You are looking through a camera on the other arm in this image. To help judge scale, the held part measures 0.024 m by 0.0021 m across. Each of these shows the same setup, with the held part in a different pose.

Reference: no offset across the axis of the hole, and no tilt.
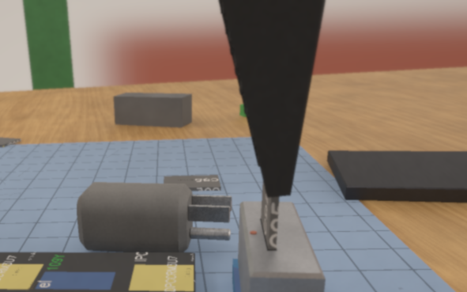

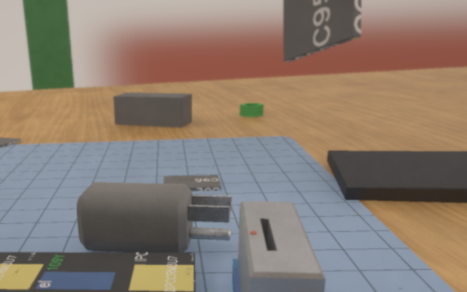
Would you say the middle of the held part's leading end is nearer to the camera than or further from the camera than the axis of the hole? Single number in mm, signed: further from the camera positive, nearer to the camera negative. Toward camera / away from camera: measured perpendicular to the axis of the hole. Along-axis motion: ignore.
-6.1
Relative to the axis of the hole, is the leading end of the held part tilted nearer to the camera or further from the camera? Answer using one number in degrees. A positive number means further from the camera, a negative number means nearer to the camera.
-16
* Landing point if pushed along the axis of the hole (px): (302, 244)

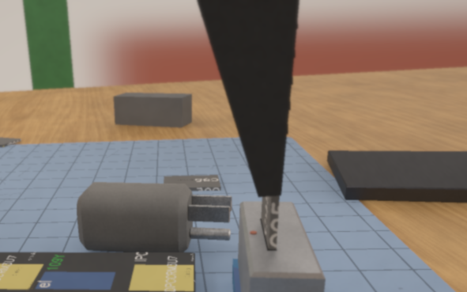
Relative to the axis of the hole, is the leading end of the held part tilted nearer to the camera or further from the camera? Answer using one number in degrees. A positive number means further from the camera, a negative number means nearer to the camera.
0
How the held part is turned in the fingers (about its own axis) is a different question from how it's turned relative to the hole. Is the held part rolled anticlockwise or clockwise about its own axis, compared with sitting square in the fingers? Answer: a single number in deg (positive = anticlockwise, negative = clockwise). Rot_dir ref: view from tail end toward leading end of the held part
8
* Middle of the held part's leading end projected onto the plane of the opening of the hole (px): (268, 233)

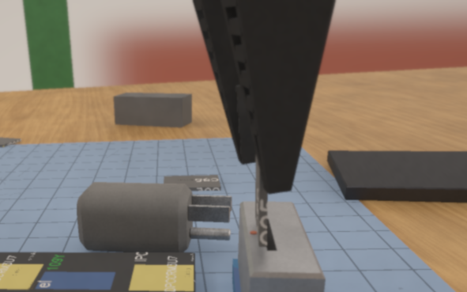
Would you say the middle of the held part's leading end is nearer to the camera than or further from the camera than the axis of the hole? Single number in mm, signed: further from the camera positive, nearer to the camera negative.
-1.4
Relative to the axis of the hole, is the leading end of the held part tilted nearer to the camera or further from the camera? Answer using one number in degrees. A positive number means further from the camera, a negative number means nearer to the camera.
0
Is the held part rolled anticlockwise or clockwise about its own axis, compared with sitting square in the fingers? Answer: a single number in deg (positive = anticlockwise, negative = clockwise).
-12
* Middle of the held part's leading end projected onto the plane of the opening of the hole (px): (260, 235)

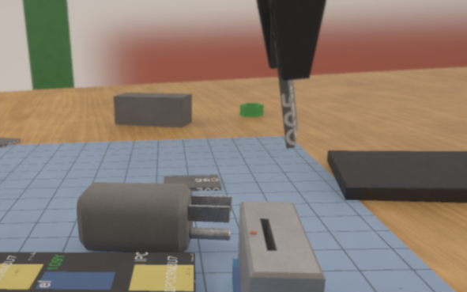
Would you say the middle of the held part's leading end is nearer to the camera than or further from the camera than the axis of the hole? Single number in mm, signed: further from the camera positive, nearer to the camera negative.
-1.3
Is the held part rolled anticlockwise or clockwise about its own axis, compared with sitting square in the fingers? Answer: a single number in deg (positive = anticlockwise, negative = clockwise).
-10
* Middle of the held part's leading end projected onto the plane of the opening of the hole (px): (285, 236)

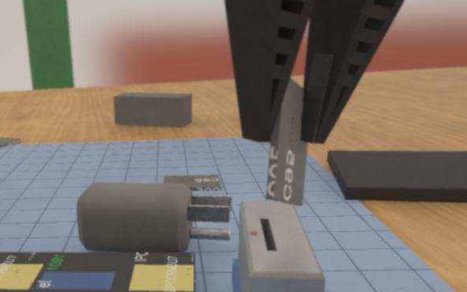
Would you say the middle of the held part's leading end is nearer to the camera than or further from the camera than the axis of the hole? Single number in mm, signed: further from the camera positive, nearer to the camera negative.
-4.3
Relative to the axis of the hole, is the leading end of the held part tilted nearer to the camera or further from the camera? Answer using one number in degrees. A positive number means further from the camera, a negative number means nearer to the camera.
-22
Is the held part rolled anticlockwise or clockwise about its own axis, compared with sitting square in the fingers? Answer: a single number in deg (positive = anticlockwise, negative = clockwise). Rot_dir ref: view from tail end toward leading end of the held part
23
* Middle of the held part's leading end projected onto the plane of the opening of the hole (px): (282, 240)

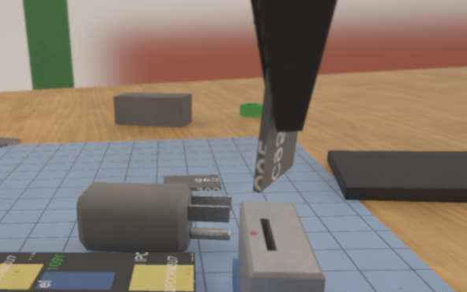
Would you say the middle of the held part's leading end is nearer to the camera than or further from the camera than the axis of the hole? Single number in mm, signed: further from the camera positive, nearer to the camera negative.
-4.8
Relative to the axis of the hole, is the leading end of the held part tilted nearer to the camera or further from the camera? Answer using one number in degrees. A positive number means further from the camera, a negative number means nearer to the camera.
4
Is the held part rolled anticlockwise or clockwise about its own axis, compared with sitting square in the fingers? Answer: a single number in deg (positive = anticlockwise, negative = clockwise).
-26
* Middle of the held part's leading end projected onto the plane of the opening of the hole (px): (270, 240)

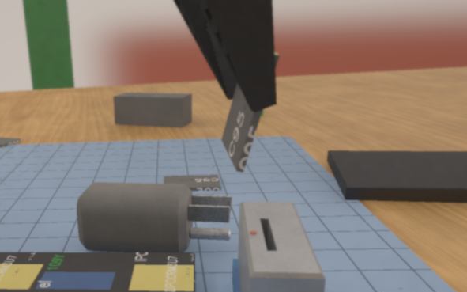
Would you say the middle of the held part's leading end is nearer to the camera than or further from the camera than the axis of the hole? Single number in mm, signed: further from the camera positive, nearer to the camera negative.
10.2
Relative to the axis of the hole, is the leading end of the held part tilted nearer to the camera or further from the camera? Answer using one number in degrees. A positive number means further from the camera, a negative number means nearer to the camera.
5
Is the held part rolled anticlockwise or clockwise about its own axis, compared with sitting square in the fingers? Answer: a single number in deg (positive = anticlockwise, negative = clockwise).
2
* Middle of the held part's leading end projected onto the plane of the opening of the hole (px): (229, 219)
